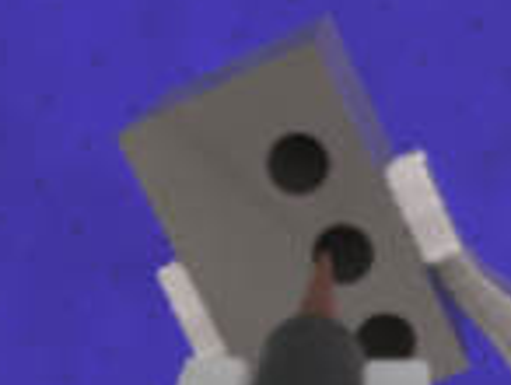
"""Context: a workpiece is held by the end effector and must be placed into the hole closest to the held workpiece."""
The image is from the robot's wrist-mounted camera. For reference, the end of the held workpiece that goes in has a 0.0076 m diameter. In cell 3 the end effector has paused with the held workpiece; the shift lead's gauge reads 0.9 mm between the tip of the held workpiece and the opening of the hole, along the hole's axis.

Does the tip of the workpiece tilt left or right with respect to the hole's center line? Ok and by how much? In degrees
left, 1 degree
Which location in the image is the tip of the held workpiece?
(324,256)
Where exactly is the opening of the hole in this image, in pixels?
(342,254)
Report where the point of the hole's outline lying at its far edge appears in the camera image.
(337,284)
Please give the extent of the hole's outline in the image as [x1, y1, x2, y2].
[311, 224, 374, 284]
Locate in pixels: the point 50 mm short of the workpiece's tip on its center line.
(311,370)
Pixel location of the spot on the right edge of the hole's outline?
(373,259)
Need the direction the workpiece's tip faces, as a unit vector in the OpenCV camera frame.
[0.02, -0.26, 0.97]
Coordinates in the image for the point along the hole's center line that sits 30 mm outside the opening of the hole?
(334,315)
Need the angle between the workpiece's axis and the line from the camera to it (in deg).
16 degrees
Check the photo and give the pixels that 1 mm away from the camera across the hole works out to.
6.0
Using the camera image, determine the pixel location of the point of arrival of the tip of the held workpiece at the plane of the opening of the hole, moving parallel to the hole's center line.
(324,254)
